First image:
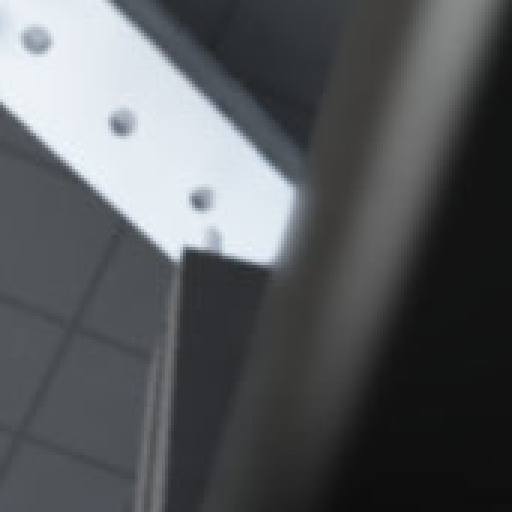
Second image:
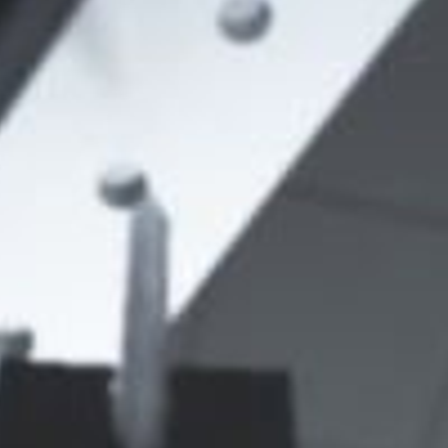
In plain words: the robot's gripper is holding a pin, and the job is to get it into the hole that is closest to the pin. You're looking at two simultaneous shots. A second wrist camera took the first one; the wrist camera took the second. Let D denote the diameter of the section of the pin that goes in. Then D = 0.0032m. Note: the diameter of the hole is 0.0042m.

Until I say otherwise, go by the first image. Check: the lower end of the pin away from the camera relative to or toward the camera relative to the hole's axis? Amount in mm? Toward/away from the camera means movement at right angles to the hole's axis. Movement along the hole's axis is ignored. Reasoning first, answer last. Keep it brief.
The first image: tip at (210, 225), hole at (202, 199)
The second image: tip at (151, 193), hole at (122, 187)
Let g be the gap along the axis, d the offset away from the first image's camera, and s the offset to the right in the first image
s ≈ 1.0 mm
In the first image it looks 3.8 mm out along the axis: 0.43 g + 0.9 d - 0.01 s = 3.8
In the second image it looks 2.0 mm across the axis (right is positive): 1.0 d - 0.06 s = 2.0
Solving: g = 4.5 mm, d = 2.1 mm
Answer: away, 2.1 mm
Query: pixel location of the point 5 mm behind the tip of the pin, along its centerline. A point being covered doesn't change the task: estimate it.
(209, 238)
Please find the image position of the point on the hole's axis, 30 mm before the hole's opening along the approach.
(203, 303)
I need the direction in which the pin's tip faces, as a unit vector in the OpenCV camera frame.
[0.03, -0.50, 0.86]
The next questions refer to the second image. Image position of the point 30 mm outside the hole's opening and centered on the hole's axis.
(158, 389)
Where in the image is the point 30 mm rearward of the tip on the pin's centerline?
(140, 421)
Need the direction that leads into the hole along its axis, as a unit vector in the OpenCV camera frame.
[-0.10, -0.53, 0.84]
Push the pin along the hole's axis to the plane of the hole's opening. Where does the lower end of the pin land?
(146, 169)
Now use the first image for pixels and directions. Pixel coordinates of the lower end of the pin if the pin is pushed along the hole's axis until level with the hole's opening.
(209, 212)
